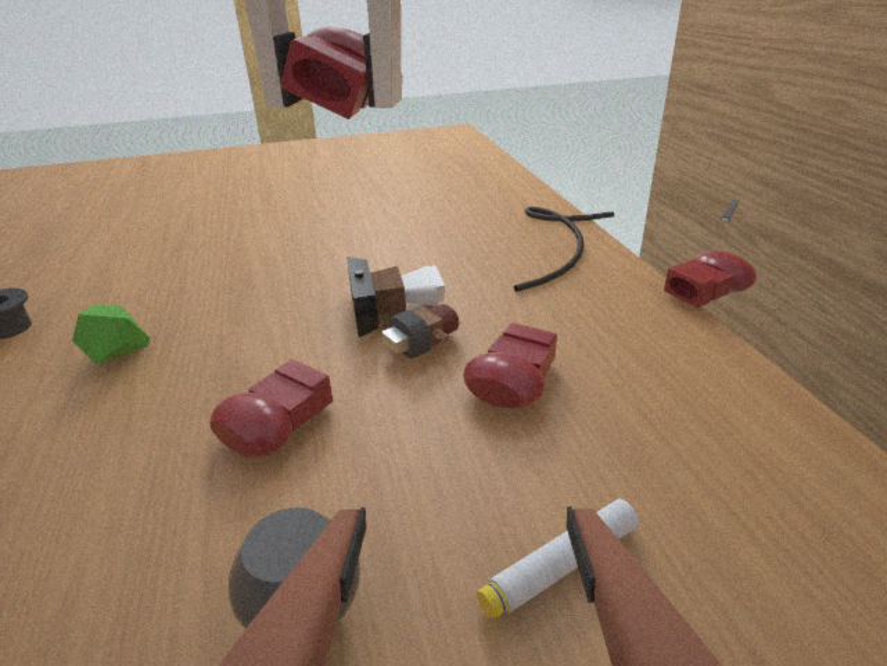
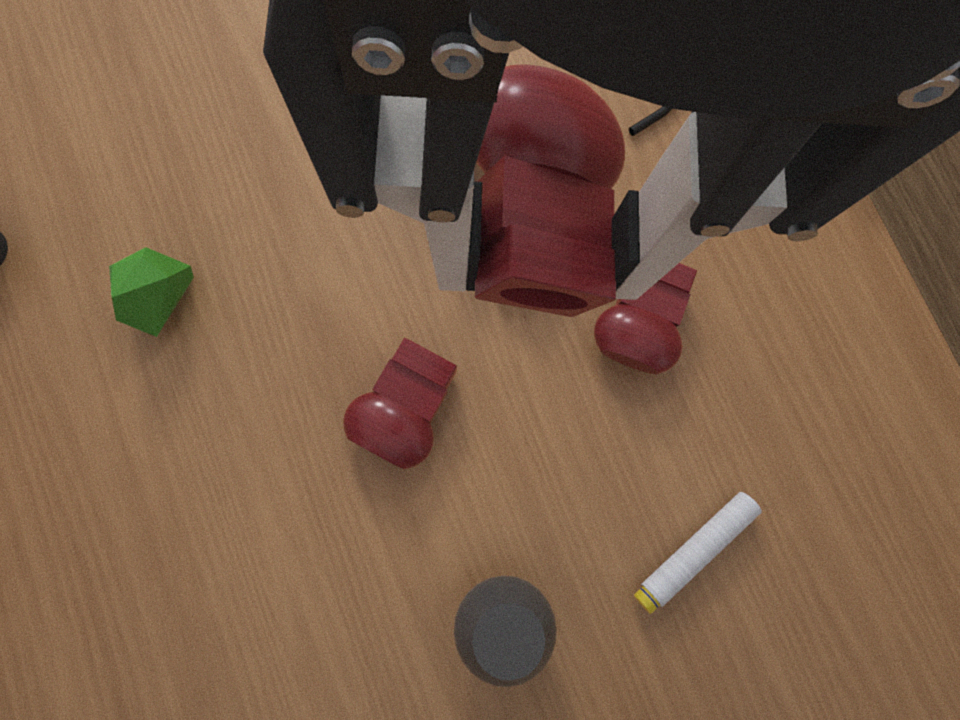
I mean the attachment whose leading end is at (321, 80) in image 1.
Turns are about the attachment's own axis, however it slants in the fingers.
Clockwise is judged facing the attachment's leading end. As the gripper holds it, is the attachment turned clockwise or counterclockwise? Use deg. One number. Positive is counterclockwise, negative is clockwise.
-24

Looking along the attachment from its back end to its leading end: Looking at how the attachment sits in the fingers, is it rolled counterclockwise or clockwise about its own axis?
counterclockwise

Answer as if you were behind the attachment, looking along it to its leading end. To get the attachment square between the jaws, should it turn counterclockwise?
no
